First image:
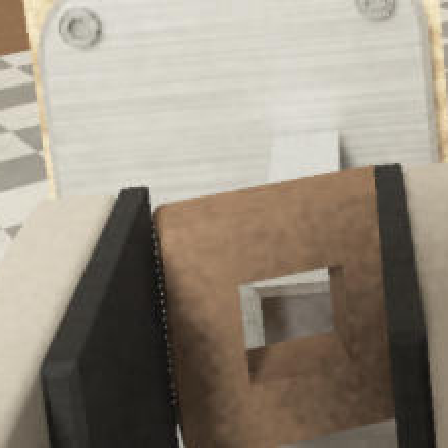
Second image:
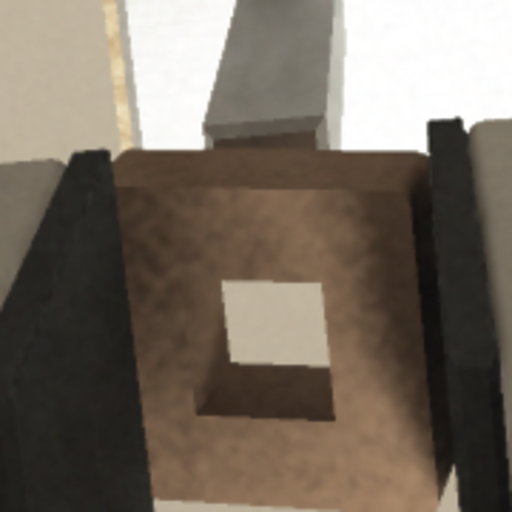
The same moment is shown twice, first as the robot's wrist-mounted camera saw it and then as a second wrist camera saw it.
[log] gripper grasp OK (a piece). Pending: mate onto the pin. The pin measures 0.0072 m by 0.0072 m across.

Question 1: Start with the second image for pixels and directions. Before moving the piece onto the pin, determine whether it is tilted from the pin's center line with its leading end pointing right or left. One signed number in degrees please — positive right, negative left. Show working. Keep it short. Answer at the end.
Leading end at (289, 300)
10 mm back along its center line: (229, 394)
If it were straight, that would be at (280, 391)
The difference has a component of 50.2 px left
At about 20.07 px/mm, that's 50.2 / 20.07 = 2.5 mm
Its back end leans asin(2.5 / 10) = 14° that way, so its leading end points right
=> +14
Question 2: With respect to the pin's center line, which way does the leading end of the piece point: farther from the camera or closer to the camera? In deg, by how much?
Closer, 4°
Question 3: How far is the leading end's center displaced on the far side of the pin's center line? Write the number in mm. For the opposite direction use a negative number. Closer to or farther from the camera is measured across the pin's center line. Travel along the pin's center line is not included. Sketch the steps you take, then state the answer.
The second image: leading end at (289, 300), pin at (269, 183)
The first image: leading end at (280, 294), pin at (299, 328)
Let g be the gap along the axis, d the offset away from the second image's camera, and s the offset to the right in the second image
s ≈ 1.9 mm
In the second image it looks 6.1 mm out along the axis: 0.38 g + 0.92 d - 0.02 s = 6.1
In the first image it looks -2.5 mm out along the axis: 0.46 g - 0.89 d - 0.06 s = -2.5
Solving: g = 4.3 mm, d = 4.9 mm
=> +4.9
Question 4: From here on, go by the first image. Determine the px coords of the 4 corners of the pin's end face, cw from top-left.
(259, 298), (332, 291), (338, 358), (267, 365)
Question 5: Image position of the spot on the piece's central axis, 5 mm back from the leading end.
(295, 321)
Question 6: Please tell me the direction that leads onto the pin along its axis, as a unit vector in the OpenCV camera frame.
[-0.02, -0.16, 0.99]
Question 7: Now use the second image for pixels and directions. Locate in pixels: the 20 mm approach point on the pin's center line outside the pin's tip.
(244, 351)
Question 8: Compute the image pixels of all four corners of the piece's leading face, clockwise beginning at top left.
(119, 145), (433, 148), (462, 457), (156, 441)
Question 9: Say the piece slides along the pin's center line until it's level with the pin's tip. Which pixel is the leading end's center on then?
(293, 266)
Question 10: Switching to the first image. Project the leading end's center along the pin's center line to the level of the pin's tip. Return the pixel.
(283, 269)
